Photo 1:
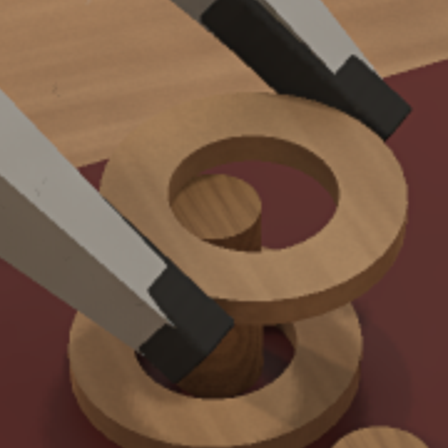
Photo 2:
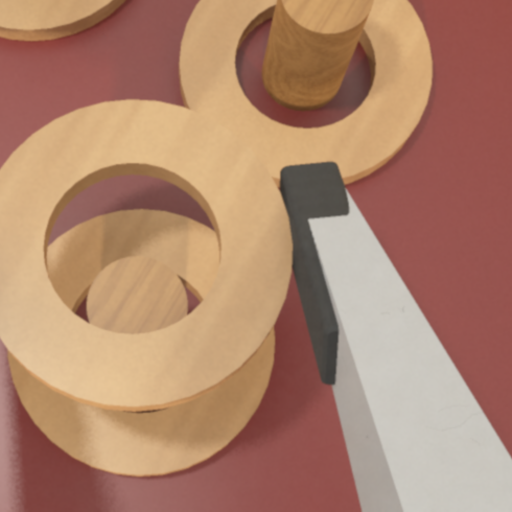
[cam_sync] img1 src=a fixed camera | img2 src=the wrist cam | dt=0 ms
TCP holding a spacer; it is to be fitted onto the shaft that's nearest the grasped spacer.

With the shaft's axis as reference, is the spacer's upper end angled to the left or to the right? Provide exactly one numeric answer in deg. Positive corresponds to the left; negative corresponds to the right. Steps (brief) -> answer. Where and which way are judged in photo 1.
Lower end at x=253, y=218
10 mm back along its center line: x=254, y=170
If it were straight, that would be at x=252, y=169
The difference has a component of 1.6 px to the right
At about 6.56 px/mm, that's 1.6 / 6.56 = 0.2 mm
Its upper end leans asin(0.2 / 10) = 1° that way, so its lower end points to the left
Final answer: -1
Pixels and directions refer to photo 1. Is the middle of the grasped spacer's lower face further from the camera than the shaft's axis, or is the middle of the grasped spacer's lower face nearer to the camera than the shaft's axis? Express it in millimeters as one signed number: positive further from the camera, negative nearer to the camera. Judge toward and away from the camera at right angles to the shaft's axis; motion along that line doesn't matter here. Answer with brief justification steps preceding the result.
Lower end at x=253, y=218, shaft at x=211, y=206
Gap along the axis ≈ 0.9 mm
Pushed straight on, it lands at x=253, y=222
Its miss has a component of 17.0 px nearer to the camera
Scale that way ≈ 4.31 px/mm
Offset = 17.0 / 4.31 = 3.9 mm
Final answer: -3.9
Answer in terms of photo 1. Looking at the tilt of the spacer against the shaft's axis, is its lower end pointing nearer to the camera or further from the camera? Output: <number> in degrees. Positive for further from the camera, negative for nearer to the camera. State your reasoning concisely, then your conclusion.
If it were straight, the spacer would be seen about 48° from end-on
It's seen about 47° from end-on
Its upper end leans 48 - 47 = 1° nearer to the camera, so its lower end points further from the camera
Final answer: 1
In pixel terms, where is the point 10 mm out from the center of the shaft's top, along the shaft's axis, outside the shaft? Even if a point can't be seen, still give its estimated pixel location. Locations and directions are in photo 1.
x=210, y=157
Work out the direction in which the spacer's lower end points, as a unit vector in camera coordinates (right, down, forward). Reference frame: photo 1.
[-0.03, 0.77, 0.64]
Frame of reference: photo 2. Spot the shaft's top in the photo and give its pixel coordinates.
x=137, y=305
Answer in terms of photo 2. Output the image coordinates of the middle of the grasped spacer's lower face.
x=132, y=256
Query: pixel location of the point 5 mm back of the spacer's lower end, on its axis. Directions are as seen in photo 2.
x=132, y=247
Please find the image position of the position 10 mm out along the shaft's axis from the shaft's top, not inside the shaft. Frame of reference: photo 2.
x=135, y=291
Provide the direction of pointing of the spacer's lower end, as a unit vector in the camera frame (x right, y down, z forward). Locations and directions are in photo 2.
[0.04, 0.31, 0.95]
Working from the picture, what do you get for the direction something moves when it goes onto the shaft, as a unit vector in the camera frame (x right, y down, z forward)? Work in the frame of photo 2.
[0.04, 0.28, 0.96]
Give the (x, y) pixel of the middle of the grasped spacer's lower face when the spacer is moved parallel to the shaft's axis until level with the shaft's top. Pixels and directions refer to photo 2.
x=133, y=257
